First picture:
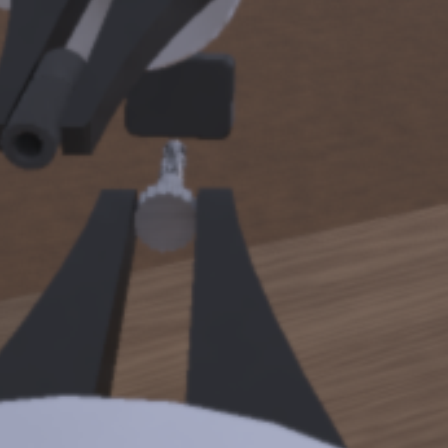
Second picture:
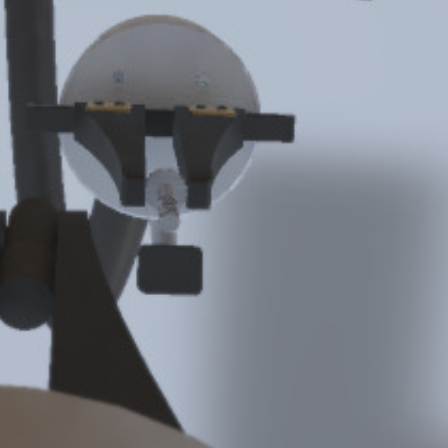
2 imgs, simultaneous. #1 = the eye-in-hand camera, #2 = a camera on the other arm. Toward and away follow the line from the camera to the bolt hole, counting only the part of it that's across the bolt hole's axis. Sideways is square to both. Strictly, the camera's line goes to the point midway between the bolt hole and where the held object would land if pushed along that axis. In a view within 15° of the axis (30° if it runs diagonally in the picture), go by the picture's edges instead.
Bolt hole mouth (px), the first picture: [27, 146]
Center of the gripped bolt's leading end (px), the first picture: [174, 150]
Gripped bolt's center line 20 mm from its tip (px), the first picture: [170, 186]
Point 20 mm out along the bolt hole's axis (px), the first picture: [4, 195]
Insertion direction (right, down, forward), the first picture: [0.04, -0.43, 0.90]
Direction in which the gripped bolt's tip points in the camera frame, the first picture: [-0.03, -0.29, 0.96]
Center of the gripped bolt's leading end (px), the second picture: [169, 223]
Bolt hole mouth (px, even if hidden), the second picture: [34, 220]
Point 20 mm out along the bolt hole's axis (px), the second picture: [38, 188]
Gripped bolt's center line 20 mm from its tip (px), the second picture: [167, 202]
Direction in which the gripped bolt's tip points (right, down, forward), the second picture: [-0.07, 0.13, -0.99]
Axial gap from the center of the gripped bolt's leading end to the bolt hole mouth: 0.5 mm
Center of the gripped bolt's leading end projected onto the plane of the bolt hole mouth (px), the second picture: [169, 223]
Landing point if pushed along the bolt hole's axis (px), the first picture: [174, 149]
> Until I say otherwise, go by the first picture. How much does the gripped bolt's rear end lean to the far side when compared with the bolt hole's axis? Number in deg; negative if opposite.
-10
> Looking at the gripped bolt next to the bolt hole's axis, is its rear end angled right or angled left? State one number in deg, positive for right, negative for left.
+1
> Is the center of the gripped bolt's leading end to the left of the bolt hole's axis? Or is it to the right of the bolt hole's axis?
Right
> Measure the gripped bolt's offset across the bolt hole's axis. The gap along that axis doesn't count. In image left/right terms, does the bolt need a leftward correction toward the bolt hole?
Yes
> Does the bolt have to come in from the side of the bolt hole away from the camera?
No
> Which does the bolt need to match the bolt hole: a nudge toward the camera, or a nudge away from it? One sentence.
It needs a nudge away from the camera.
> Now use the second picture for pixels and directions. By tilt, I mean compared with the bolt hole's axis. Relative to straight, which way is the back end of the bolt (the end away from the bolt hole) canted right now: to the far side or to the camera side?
Far side
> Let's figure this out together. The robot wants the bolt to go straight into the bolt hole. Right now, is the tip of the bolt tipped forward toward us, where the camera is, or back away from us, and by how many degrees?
Forward toward us, 9 degrees.
